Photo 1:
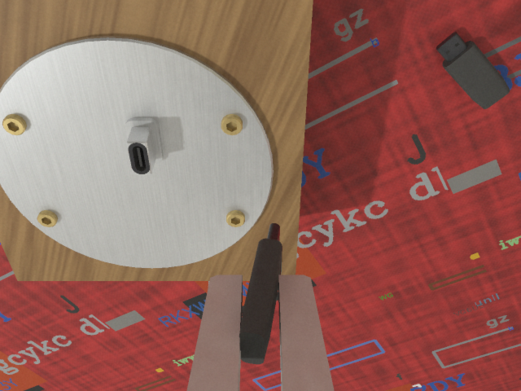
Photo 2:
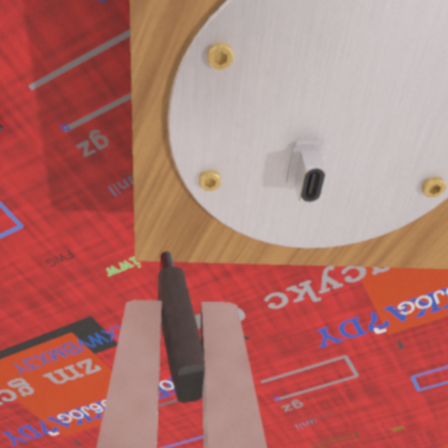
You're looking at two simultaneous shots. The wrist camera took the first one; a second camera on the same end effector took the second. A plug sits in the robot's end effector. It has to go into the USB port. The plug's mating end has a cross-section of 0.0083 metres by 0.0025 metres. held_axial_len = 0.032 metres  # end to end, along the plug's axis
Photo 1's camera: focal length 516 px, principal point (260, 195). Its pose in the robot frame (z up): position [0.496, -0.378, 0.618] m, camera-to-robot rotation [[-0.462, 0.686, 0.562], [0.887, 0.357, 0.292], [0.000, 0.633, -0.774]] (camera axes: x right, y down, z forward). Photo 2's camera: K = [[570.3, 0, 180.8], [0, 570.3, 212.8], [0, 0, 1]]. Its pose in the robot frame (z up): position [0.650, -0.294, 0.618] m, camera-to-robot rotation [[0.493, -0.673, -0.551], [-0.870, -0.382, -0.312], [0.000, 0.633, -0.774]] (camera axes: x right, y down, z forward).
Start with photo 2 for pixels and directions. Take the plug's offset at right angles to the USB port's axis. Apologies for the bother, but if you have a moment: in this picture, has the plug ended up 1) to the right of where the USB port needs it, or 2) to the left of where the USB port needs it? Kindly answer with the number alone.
2
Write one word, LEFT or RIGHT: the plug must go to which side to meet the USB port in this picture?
RIGHT
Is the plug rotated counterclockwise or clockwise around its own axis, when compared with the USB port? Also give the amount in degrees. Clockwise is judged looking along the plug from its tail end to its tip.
0 degrees
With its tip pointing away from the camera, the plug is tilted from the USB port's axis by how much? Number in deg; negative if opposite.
0
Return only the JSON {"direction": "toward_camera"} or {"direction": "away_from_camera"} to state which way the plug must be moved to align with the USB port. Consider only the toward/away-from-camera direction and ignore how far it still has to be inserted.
{"direction": "away_from_camera"}
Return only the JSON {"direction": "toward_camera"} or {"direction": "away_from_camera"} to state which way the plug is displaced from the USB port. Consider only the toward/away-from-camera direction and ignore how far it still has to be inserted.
{"direction": "toward_camera"}
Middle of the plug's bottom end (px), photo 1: (274, 234)
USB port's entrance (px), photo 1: (139, 158)
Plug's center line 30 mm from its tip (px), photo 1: (253, 341)
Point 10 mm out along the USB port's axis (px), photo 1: (132, 180)
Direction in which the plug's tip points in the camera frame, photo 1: [0.16, -0.65, 0.74]
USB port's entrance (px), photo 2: (312, 185)
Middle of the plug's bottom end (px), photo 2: (165, 264)
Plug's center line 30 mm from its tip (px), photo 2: (189, 376)
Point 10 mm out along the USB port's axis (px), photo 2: (319, 209)
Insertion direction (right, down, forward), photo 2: [0.00, -0.63, 0.77]
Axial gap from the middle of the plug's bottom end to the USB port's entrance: 32 mm
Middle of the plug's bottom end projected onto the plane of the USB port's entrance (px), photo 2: (168, 180)
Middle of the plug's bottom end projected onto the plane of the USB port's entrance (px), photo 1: (272, 159)
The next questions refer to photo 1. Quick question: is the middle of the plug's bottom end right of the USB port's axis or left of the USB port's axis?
Right
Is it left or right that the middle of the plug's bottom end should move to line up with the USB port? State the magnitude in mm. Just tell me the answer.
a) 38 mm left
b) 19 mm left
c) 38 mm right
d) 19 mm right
a
